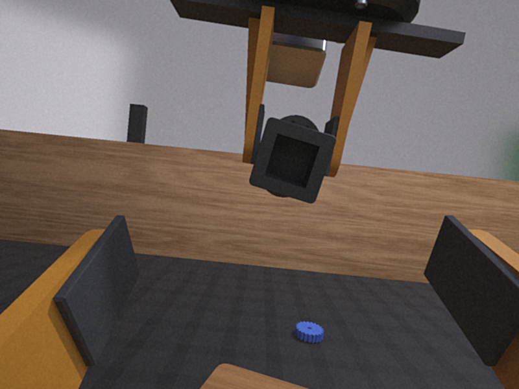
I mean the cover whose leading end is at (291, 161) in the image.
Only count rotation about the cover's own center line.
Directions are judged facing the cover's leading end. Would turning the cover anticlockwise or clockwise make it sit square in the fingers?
anticlockwise
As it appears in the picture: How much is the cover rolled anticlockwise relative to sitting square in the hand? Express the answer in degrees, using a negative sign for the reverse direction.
-8
